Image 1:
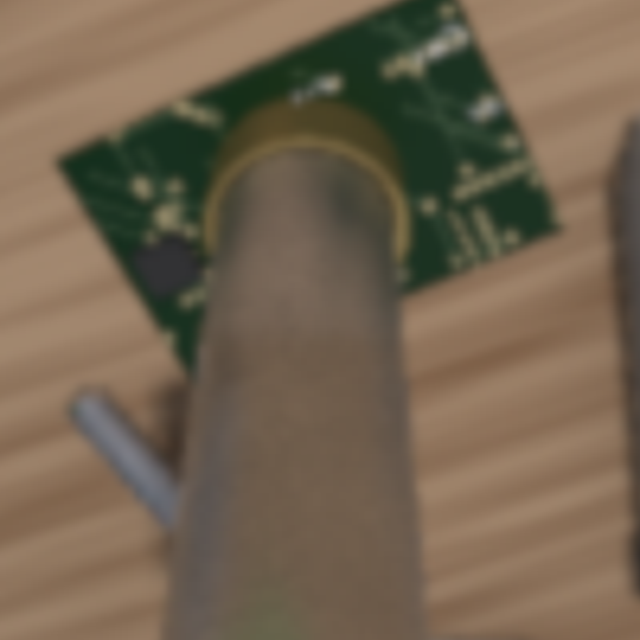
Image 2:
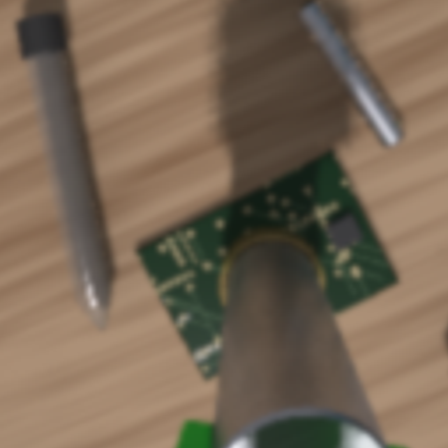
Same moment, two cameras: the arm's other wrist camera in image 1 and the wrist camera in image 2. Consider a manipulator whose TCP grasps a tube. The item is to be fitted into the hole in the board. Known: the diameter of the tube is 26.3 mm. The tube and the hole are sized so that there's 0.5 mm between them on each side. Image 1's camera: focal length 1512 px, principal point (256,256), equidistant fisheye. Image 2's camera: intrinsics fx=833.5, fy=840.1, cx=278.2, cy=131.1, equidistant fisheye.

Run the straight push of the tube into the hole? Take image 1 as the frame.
Yes. It's lined up and straight, so push it straight in.
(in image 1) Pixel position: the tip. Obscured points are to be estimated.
(305,232)
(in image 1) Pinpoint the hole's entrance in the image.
(306,231)
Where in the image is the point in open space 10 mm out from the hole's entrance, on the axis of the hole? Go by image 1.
(305,263)
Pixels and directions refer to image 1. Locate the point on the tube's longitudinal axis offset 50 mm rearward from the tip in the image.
(300,420)
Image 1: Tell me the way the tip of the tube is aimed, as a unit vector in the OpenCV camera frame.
[0.04, -0.46, 0.88]
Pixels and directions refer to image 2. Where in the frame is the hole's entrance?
(272,286)
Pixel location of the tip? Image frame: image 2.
(272,287)
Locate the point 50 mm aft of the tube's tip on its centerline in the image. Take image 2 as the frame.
(280,335)
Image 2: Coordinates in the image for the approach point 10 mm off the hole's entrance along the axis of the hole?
(273,294)
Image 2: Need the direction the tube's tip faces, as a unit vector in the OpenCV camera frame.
[-0.04, -0.04, 1.00]
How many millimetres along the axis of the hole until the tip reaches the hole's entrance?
0.3 mm
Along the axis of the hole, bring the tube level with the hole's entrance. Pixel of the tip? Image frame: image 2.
(272,286)
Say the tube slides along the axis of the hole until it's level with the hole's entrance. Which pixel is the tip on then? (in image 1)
(305,231)
